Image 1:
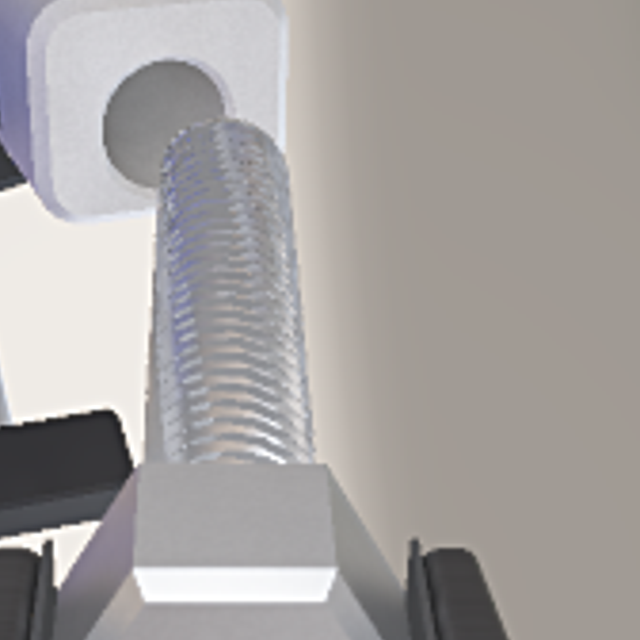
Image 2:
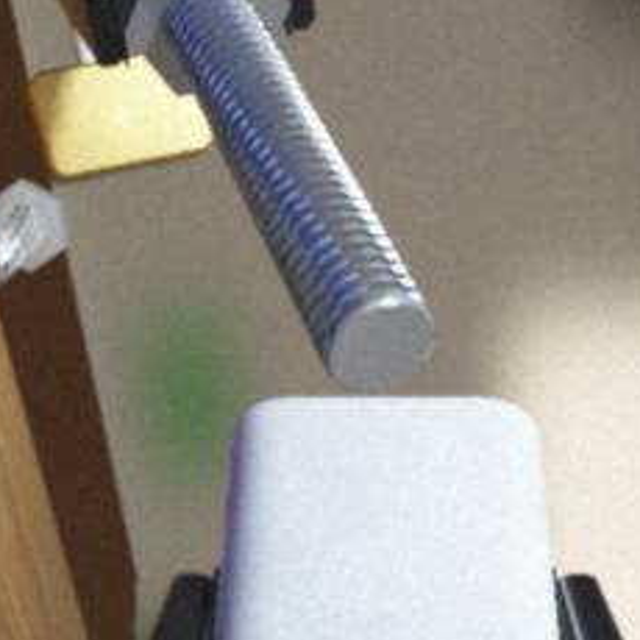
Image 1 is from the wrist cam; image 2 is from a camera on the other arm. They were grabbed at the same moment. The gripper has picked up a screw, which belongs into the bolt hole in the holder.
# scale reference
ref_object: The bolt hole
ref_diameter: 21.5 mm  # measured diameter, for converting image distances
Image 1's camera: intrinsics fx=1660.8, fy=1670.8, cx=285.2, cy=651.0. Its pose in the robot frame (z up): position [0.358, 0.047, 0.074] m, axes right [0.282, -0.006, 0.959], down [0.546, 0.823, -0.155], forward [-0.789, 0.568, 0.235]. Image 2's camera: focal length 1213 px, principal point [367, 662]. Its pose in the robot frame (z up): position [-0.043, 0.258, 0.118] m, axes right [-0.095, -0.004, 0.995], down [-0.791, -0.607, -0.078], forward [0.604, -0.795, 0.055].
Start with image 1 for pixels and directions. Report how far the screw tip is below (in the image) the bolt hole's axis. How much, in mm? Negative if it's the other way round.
-2.5
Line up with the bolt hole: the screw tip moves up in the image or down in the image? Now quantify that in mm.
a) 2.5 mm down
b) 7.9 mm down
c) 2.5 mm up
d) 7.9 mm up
a
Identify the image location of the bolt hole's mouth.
[167, 128]
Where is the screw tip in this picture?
[224, 178]
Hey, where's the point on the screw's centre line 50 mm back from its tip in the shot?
[226, 336]
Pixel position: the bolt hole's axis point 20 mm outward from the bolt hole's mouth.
[208, 175]
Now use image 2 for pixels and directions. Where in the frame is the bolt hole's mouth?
[384, 463]
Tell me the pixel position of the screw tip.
[381, 349]
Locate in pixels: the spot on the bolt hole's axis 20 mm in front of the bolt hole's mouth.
[383, 370]
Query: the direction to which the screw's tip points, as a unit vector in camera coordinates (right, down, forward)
[0.34, 0.79, -0.51]
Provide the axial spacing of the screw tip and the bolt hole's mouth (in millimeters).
27.5 mm
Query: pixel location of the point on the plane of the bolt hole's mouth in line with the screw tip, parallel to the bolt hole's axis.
[382, 475]
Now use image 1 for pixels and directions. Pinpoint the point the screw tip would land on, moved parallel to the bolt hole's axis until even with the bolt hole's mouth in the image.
[166, 114]
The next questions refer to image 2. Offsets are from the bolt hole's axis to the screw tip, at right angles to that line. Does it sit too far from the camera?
Yes.
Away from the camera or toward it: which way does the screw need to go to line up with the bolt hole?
toward
